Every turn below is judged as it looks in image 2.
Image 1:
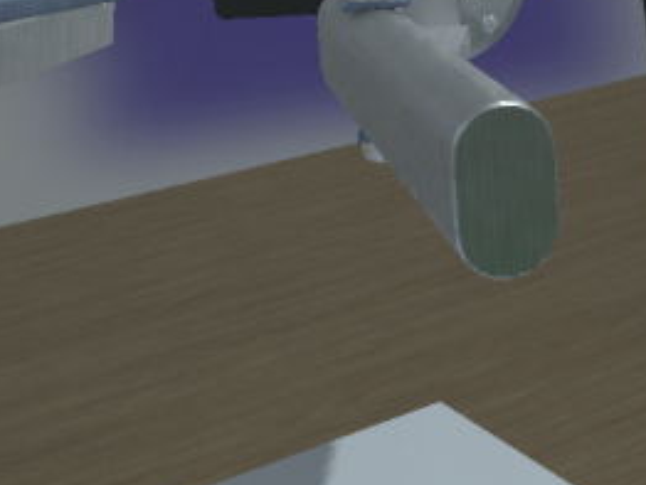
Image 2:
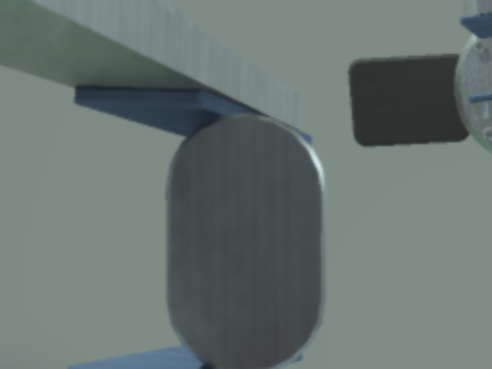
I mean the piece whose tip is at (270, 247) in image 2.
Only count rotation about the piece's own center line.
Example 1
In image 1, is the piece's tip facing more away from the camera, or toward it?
Toward

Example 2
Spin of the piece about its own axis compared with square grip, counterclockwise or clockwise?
Counterclockwise
